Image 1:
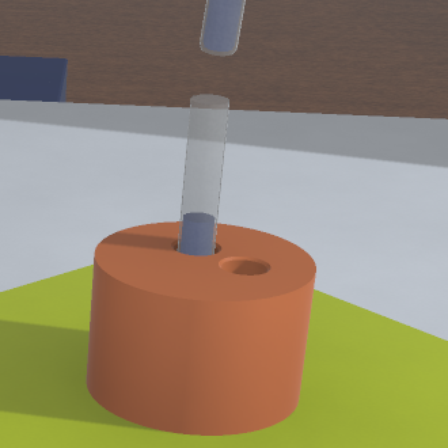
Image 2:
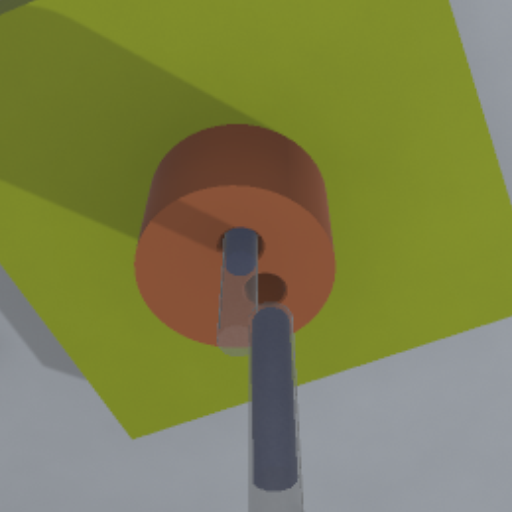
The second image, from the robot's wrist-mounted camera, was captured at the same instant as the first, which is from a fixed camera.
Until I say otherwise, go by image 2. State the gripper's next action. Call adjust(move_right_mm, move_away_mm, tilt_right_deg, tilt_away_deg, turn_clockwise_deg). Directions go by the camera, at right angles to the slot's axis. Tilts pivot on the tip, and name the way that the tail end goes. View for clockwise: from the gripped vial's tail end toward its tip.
adjust(-1.3, 26.7, -1, -8, 0)
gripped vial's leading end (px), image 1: (217, 49)
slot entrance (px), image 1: (244, 265)
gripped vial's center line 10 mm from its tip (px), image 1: (224, 7)
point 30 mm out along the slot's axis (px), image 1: (258, 136)
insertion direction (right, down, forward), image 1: [-0.01, 0.89, 0.45]
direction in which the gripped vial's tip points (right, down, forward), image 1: [-0.05, 0.83, 0.56]
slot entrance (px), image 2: (264, 290)
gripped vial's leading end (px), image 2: (270, 315)
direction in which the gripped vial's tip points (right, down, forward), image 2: [-0.06, -0.64, 0.76]
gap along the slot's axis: 43 mm
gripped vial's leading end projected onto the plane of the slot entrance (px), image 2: (269, 201)
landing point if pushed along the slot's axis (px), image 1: (200, 225)
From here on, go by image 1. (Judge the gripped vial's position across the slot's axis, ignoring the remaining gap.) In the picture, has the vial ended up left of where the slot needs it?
Yes
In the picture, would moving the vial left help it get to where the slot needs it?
No
